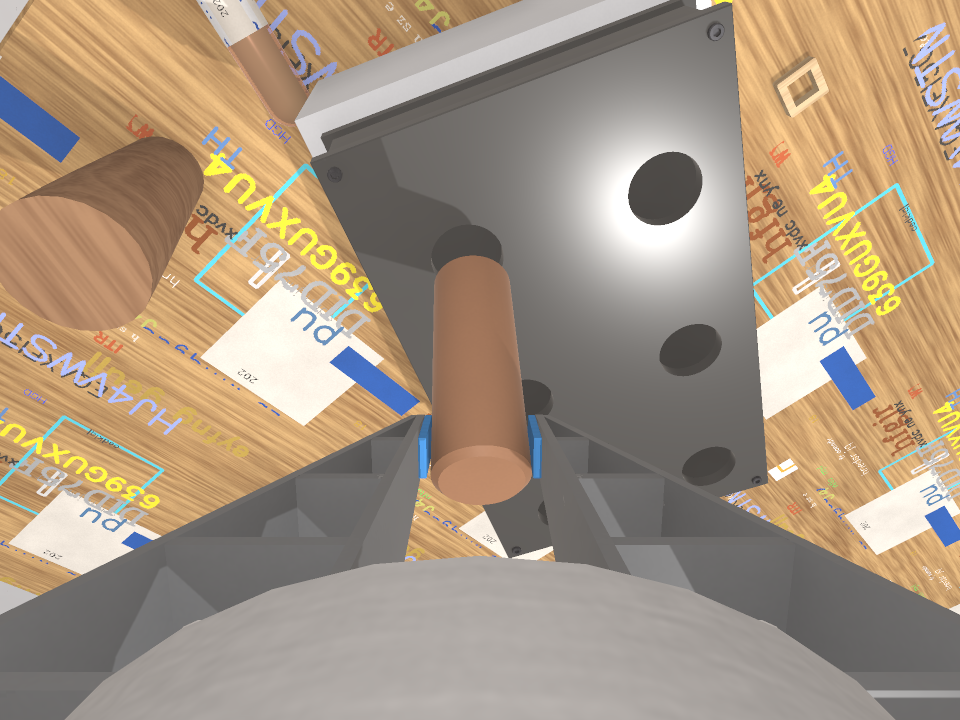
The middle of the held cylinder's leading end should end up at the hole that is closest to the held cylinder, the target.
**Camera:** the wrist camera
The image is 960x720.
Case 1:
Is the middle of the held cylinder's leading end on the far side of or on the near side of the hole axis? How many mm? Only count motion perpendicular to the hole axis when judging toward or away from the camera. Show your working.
Tip at (471, 283), hole at (467, 258)
Gap along the axis ≈ 17.6 mm
Pushed straight in, it lands at (467, 258)
Its miss has a component of 0.6 px to the near side
Scale that way ≈ 2.71 px/mm
Offset = 0.6 / 2.71 = 0.2 mm
Final answer: 0.2 mm to the near side
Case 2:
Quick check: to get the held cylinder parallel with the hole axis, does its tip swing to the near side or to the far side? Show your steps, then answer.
If it were straight, the held cylinder would be seen about 28° from end-on
It's seen about 39° from end-on
Its tail end leans 39 - 28 = 11° to the far side, so its tip points to the near side
Final answer: Far side
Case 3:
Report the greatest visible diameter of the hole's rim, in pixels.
73
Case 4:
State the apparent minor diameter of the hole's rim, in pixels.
66
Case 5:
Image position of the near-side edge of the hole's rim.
(461, 225)
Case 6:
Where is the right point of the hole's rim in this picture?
(503, 252)
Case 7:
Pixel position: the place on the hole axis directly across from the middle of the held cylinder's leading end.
(471, 283)
